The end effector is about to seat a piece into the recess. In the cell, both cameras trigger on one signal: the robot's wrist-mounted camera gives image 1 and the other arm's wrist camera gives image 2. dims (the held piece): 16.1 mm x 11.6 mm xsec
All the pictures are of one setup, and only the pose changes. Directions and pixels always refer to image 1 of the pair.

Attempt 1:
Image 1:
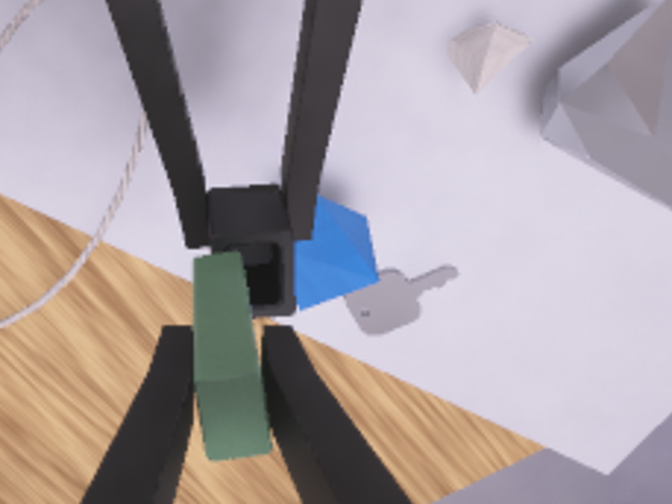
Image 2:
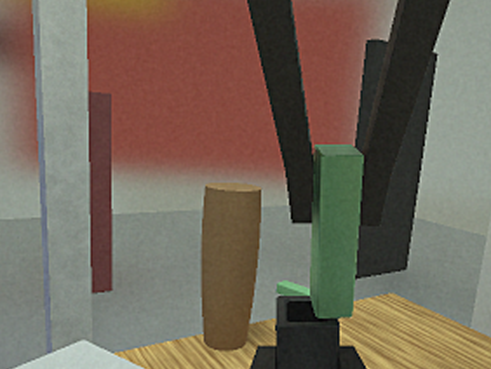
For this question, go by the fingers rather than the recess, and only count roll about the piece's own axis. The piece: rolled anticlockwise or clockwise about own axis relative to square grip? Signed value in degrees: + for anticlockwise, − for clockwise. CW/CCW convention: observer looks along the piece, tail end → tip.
9
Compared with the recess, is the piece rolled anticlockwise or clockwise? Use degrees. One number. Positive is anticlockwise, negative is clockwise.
5
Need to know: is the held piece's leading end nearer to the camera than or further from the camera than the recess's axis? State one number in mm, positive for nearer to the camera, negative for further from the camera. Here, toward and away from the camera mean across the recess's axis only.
-0.1
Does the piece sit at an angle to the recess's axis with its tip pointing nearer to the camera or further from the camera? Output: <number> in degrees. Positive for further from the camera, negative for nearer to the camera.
8
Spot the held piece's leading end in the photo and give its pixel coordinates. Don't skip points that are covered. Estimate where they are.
(221, 284)
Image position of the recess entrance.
(254, 277)
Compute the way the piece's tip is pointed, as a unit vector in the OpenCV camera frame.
[0.00, -0.24, 0.97]

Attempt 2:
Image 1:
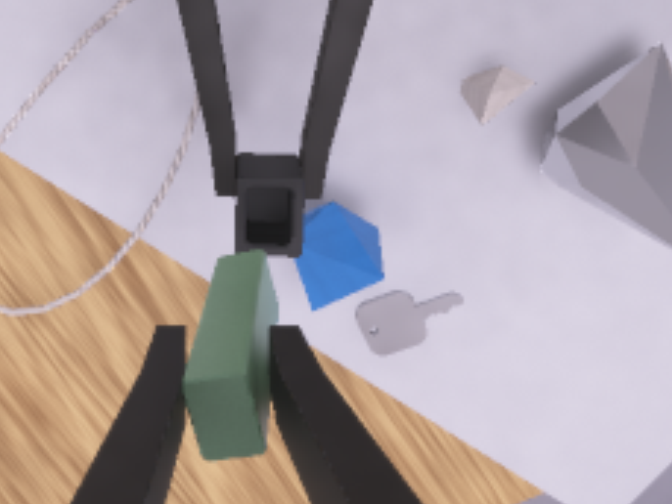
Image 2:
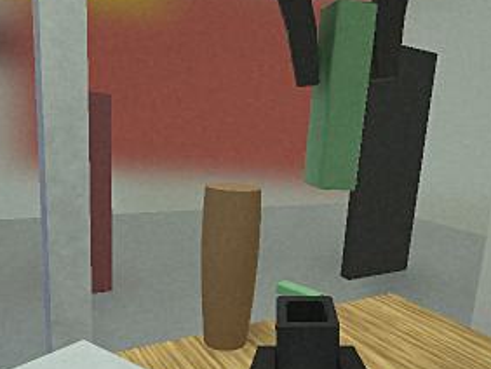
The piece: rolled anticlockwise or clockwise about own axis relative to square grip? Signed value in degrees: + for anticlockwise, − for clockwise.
15
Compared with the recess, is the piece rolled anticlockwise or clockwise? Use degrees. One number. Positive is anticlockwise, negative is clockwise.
15
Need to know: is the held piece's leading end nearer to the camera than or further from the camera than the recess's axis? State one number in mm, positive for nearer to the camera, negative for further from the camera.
-0.6
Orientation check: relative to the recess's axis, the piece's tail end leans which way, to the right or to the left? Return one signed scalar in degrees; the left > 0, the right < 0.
5
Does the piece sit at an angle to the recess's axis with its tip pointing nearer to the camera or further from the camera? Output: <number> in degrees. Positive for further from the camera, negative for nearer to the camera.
0
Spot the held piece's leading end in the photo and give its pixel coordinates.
(248, 283)
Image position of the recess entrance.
(269, 217)
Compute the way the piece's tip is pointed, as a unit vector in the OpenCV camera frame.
[0.16, -0.25, 0.96]

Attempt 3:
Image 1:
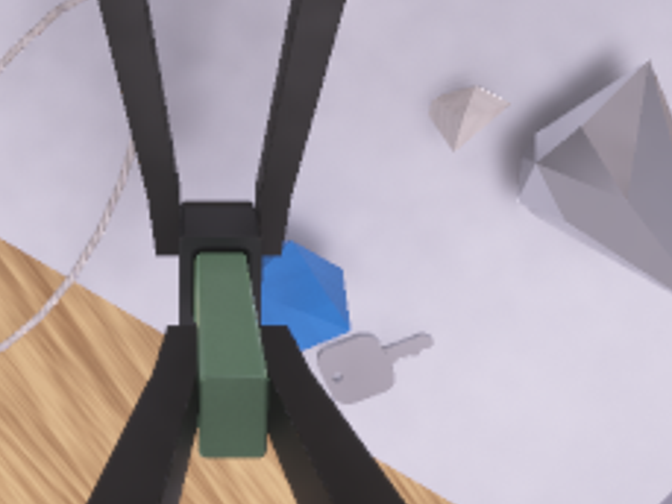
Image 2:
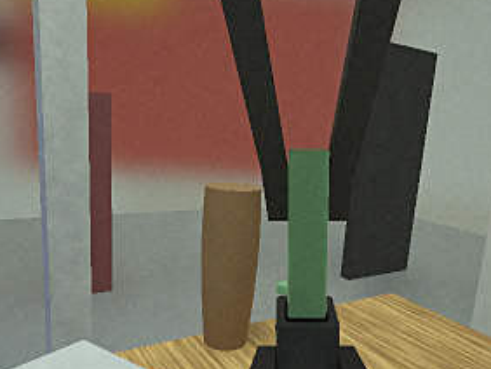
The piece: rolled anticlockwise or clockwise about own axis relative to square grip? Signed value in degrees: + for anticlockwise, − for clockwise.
0
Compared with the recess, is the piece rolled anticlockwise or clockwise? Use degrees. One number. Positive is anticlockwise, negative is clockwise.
0
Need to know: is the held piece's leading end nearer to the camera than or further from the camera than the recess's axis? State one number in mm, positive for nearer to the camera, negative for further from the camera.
0.0
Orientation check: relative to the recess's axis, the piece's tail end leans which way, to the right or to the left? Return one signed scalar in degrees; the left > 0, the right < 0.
0
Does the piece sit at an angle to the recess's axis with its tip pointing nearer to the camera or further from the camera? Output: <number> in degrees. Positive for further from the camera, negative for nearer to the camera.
0
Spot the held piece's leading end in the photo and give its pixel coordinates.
(220, 284)
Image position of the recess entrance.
(220, 284)
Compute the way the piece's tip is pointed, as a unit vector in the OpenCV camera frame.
[0.00, -0.24, 0.97]

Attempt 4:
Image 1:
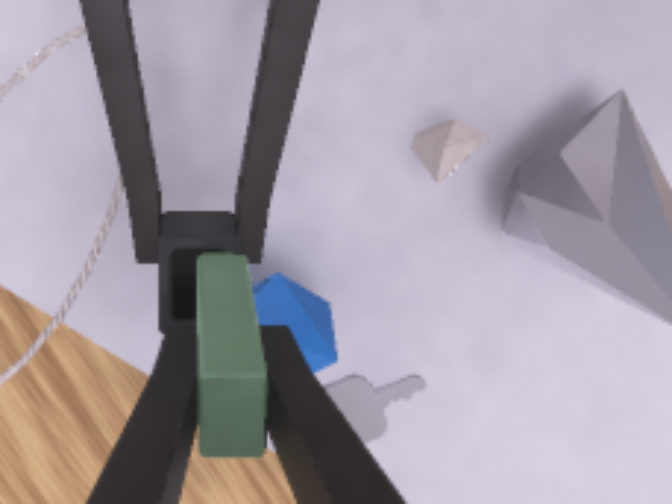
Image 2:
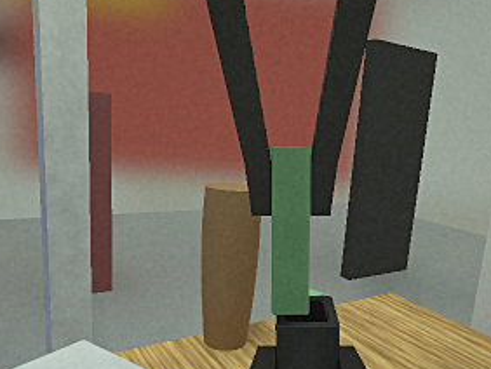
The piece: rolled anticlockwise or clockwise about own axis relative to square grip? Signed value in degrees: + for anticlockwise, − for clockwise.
0
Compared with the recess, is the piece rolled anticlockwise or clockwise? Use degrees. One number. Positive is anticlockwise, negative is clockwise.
0
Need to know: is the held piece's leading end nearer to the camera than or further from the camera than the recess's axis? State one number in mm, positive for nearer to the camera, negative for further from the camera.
0.0
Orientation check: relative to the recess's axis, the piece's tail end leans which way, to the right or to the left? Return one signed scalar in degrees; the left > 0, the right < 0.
1
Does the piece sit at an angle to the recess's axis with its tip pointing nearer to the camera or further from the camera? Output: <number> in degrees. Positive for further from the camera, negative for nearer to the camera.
-6
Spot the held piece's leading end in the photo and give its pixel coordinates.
(221, 285)
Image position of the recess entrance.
(199, 286)
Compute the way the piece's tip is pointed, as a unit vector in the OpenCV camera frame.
[0.01, -0.23, 0.97]
